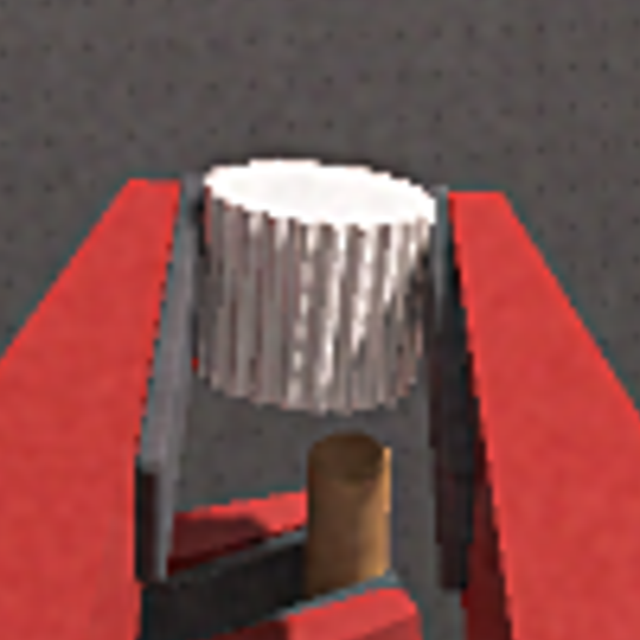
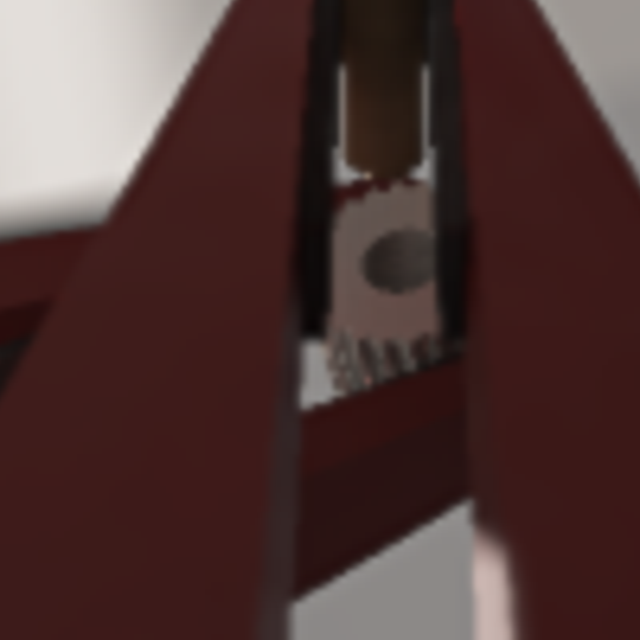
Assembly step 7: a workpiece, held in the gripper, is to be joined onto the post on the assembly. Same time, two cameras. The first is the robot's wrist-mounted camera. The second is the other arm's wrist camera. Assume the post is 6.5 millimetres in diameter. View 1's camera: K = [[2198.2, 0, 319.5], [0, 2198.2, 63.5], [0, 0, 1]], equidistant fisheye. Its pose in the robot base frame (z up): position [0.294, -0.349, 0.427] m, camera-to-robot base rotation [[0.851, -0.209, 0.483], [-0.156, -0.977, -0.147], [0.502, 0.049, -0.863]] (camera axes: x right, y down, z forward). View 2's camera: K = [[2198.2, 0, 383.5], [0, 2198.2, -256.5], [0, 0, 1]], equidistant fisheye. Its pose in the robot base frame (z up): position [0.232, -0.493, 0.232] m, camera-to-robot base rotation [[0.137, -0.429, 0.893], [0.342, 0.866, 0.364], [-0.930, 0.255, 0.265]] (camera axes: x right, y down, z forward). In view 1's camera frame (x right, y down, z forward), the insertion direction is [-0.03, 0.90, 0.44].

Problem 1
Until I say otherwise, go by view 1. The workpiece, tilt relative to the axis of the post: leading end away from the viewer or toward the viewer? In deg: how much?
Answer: toward, 14 deg
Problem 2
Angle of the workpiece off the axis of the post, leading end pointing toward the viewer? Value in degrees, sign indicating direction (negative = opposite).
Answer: 14
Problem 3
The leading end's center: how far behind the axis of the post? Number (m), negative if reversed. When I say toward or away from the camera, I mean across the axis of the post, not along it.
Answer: 0.000
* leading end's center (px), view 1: [301, 371]
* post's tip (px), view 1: [349, 451]
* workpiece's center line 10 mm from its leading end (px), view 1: [315, 244]
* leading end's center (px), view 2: [403, 260]
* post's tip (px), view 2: [383, 160]
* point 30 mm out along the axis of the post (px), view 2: [383, 436]
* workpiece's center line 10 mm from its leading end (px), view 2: [425, 337]
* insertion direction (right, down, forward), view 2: [0.00, -0.90, -0.43]
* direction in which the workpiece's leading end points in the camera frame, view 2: [-0.19, -0.80, -0.57]
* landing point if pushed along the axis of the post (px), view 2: [403, 187]
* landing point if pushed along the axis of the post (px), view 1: [299, 450]
